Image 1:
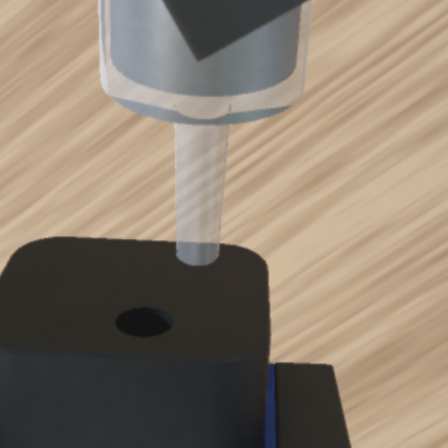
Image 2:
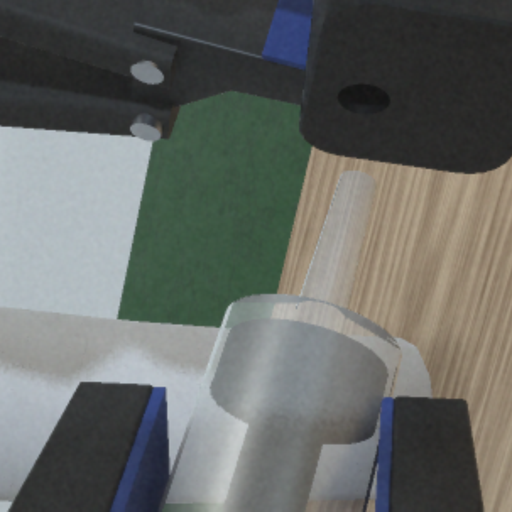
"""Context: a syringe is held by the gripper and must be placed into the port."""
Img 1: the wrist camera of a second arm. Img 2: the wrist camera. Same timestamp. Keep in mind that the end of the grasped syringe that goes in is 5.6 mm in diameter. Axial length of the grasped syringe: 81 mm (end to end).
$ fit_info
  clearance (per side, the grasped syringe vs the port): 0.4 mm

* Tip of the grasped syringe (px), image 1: (197, 253)
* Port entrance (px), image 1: (144, 321)
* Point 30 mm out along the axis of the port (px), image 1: (149, 51)
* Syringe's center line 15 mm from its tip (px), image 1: (201, 128)
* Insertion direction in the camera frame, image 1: [-0.06, 0.95, 0.30]
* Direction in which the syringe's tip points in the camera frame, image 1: [-0.06, 0.89, 0.46]
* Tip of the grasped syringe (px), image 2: (358, 181)
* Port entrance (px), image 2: (363, 99)
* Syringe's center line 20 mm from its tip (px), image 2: (314, 333)
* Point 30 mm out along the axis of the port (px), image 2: (344, 336)
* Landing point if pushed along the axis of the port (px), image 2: (362, 124)
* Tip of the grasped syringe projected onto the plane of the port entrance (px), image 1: (195, 319)
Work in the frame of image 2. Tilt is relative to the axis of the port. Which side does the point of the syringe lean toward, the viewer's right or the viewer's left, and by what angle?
The viewer's right, 10°
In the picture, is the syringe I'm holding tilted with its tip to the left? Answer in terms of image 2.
No
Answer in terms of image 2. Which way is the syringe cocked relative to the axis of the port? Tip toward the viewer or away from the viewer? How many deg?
Away, 1°
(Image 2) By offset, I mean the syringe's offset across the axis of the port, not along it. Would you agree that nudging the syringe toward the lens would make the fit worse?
No
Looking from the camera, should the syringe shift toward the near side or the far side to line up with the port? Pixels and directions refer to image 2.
Near side
